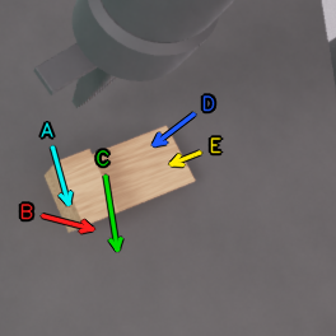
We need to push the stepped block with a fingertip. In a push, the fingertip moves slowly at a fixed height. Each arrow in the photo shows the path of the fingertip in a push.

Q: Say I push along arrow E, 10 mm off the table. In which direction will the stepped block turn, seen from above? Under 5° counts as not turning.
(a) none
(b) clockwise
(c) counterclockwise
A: a
